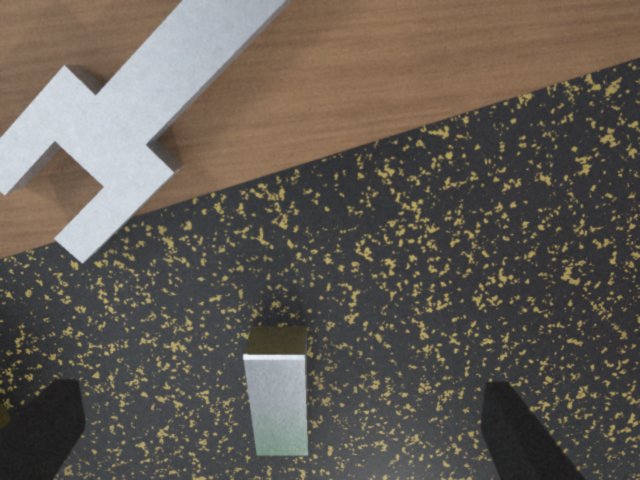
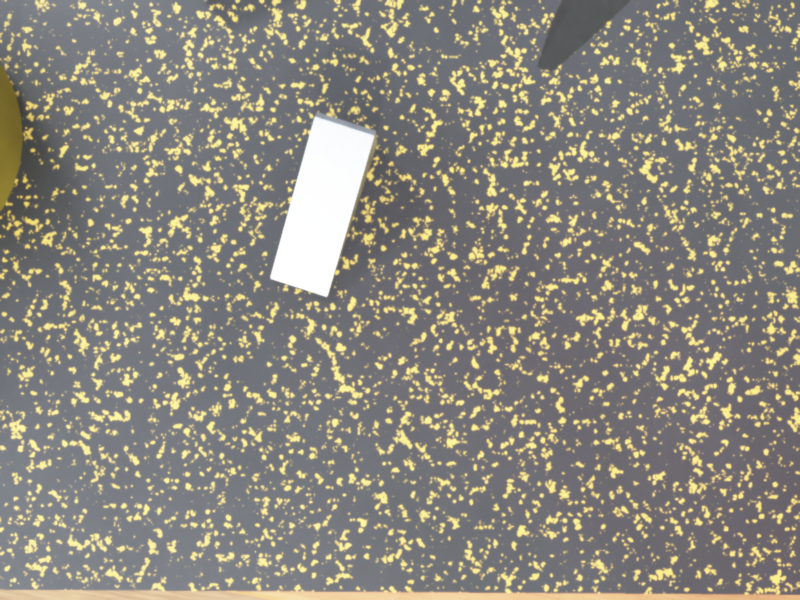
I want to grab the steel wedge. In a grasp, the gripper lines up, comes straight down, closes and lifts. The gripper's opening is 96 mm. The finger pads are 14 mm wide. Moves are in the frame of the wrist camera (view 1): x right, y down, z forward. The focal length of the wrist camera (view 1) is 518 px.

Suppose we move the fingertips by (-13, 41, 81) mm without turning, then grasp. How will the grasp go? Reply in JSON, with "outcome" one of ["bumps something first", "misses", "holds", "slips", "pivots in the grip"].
{"outcome": "misses"}

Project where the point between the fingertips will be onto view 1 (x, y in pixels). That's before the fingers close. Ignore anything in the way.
(263, 441)

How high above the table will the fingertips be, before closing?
22 mm

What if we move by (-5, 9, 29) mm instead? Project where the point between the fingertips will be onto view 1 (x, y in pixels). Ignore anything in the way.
(273, 403)

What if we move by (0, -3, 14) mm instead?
(285, 376)

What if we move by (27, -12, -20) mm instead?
(408, 372)

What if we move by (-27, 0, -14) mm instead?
(147, 424)

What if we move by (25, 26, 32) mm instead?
(374, 456)

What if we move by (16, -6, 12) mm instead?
(346, 366)
